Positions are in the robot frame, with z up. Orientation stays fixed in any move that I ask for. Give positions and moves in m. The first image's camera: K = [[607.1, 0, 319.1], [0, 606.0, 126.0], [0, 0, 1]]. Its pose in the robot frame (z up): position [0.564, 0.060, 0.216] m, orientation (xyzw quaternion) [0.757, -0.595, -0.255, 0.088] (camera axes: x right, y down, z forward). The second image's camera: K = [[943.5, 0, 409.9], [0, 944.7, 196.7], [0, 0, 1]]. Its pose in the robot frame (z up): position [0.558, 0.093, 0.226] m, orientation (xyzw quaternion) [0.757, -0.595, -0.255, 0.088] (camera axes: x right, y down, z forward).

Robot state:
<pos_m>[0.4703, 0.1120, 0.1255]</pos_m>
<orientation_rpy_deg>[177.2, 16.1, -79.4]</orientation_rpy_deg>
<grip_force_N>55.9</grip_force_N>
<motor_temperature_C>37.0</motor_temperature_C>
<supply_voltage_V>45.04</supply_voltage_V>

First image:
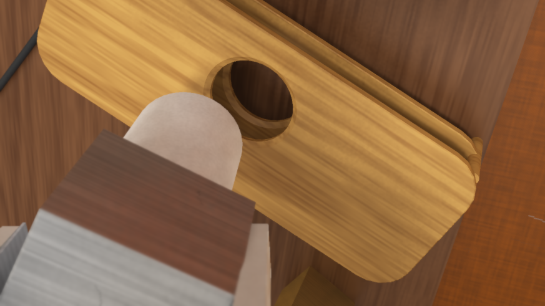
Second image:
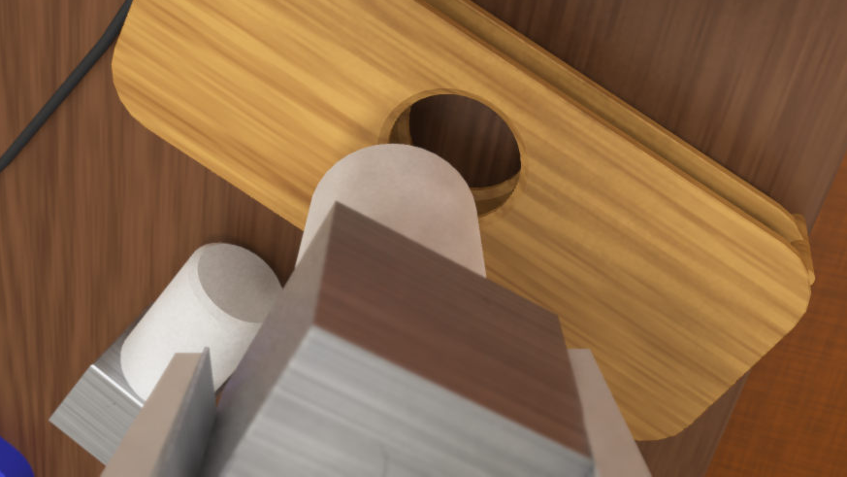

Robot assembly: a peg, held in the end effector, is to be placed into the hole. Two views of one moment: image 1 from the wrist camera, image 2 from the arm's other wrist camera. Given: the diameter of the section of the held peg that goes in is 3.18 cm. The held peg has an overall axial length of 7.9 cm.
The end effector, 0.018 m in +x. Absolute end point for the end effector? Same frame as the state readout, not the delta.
[0.4883, 0.1120, 0.1255]
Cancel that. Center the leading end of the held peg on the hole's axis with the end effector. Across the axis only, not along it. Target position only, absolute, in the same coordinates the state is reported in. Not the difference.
[0.4624, 0.1103, 0.1255]
